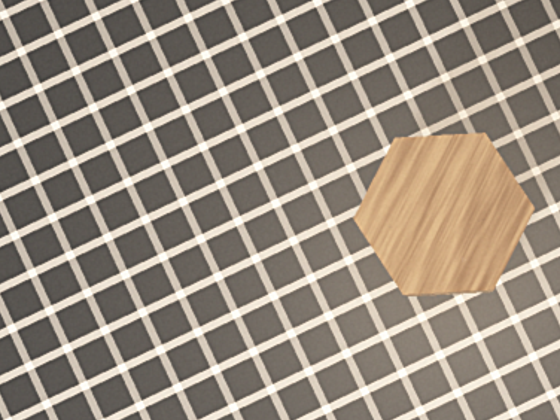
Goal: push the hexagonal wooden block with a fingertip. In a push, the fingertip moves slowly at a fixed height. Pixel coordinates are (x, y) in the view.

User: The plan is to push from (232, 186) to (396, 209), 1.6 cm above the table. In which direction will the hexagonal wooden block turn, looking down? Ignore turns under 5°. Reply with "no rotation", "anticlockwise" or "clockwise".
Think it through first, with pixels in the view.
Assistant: In the view, it goes mostly right.
The center of mass is at (445, 218).
The push's line passes through the center of mass.
Pushing right, through the center of mass, slides it with almost no turn.
Answer: no rotation
